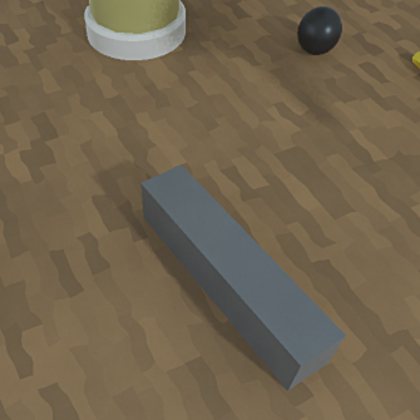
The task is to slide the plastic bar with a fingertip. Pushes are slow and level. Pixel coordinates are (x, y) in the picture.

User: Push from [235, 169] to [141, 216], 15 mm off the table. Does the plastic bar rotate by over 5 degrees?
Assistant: Yes
